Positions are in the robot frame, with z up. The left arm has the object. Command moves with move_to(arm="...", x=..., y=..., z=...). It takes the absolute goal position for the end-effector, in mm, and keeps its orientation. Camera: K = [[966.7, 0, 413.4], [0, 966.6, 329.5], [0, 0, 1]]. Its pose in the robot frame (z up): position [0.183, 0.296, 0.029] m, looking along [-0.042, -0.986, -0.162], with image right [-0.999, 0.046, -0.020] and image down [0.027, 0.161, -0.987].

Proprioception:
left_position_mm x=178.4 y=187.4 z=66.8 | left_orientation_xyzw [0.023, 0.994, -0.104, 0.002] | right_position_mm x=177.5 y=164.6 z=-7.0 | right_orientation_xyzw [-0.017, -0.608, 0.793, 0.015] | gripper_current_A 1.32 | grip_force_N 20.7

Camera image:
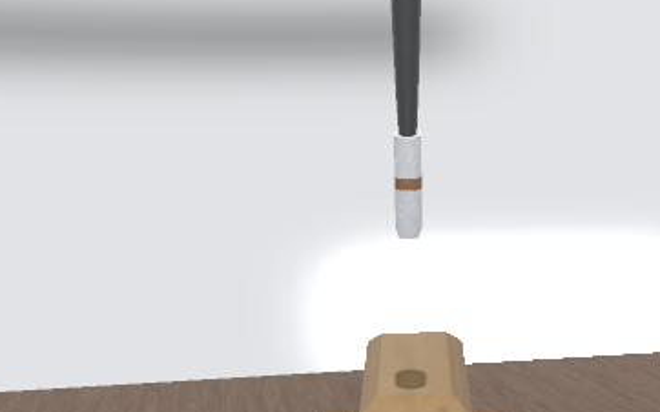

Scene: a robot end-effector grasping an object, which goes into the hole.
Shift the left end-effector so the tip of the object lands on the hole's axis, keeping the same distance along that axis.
move_to(arm="left", x=178.4, y=187.4, z=66.8)
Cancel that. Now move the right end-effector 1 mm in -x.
move_to(arm="right", x=176.5, y=164.6, z=-7.0)
